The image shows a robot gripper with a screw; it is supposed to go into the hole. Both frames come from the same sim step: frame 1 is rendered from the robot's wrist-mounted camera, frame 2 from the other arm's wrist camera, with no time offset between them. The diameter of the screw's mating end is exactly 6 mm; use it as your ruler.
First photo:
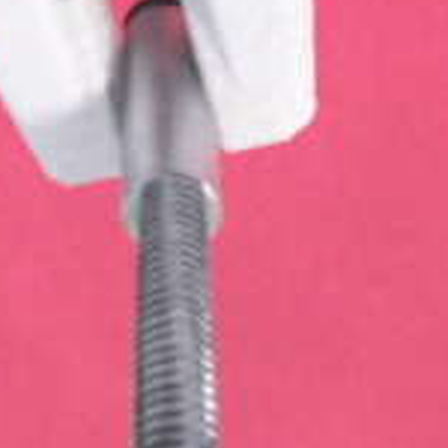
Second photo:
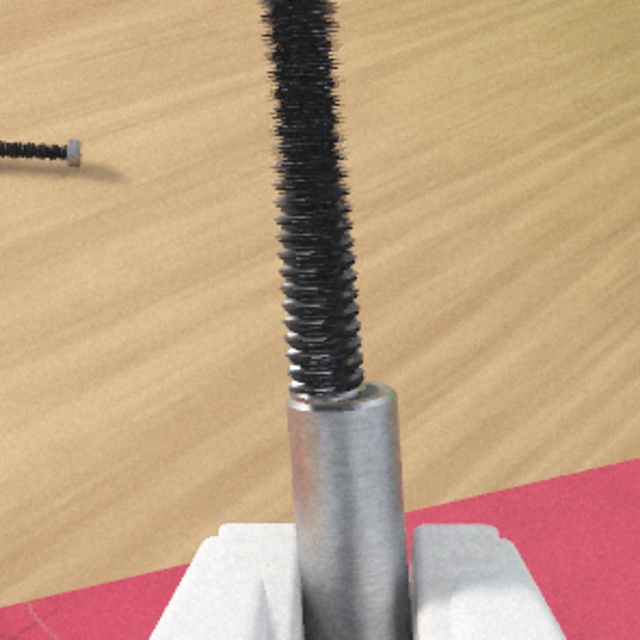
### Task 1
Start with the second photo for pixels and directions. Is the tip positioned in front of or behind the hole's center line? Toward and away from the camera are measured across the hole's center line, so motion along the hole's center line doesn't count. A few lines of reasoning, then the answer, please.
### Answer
The second photo: tip at (327, 392), hole at (341, 392)
The first photo: tip at (172, 196), hole at (172, 218)
Let g be the gap along the axis, d the offset away from the second photo's camera, and s the offset to the right in the second photo
s ≈ -1.1 mm
In the second photo it looks 0.1 mm out along the axis: 0.97 g + 0.24 d = 0.1
In the first photo it looks -1.8 mm out along the axis: 0.66 g + 0.72 d + 0.23 s = -1.8
Solving: g = 0.8 mm, d = -2.9 mm
Answer: In front
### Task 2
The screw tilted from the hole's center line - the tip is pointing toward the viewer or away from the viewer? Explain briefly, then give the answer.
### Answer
If it were straight, the screw would be seen about 76° from end-on
It's seen about 72° from end-on
Its rear end leans 76 - 72 = 4° toward the viewer, so its tip points away from the viewer
Answer: Away
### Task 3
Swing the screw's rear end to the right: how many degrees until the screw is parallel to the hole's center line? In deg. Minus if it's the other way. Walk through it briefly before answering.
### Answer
Tip at (327, 392)
20 mm back along its center line: (307, 125)
If it were straight, that would be at (307, 125)
The difference has a component of 0.1 px to the left
At about 13.83 px/mm, that's 0.1 / 13.83 = 0.0 mm
Its rear end leans asin(0.0 / 20) = 0° that way
Answer: 0
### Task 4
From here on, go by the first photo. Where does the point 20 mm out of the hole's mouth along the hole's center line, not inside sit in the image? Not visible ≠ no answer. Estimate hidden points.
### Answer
(179, 396)
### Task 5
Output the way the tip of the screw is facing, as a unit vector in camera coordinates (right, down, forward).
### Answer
[0.01, -0.55, 0.84]
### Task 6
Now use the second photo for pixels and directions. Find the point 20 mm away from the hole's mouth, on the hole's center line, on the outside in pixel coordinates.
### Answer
(323, 136)
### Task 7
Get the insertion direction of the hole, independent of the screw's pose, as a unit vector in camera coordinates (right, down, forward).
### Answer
[0.07, 0.99, 0.12]
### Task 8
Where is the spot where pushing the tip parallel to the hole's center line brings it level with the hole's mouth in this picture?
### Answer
(327, 402)
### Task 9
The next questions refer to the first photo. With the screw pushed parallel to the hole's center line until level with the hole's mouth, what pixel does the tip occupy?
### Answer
(172, 191)
